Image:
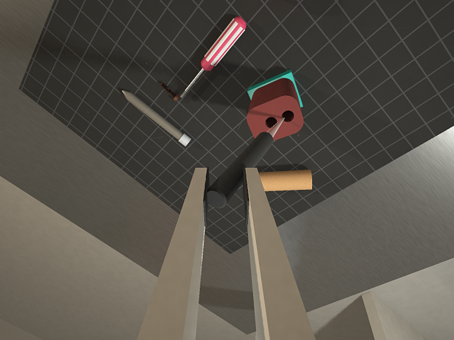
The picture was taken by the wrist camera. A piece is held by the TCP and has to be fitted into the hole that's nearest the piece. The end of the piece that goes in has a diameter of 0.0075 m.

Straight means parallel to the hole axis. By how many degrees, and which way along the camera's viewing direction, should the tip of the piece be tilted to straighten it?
3° toward the camera
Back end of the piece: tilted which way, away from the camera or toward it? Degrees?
Toward the camera, 3°
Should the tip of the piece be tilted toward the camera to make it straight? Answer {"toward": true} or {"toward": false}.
{"toward": true}
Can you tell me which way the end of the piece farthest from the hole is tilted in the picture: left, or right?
Left
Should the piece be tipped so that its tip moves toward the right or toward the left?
Its tip should move toward the left.
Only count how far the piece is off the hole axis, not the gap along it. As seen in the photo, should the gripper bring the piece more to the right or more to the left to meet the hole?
It should bring it more to the right.
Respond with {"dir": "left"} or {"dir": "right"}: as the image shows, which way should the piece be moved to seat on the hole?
{"dir": "right"}
